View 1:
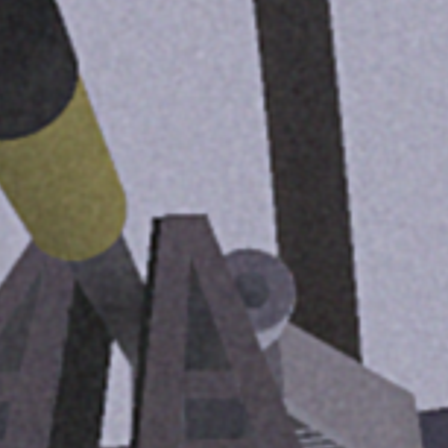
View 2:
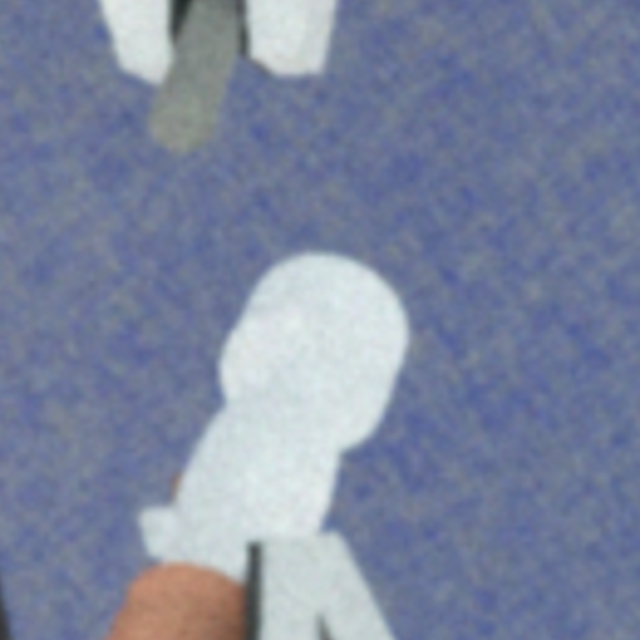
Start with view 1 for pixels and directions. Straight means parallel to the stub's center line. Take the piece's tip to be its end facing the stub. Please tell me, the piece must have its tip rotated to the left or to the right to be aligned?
To the left.
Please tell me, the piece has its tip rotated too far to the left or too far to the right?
Too far to the right.
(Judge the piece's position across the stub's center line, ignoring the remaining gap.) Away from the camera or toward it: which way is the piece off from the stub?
away
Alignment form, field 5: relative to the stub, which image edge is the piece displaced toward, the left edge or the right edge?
Right edge
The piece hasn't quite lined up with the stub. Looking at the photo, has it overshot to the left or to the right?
It has overshot to the right.
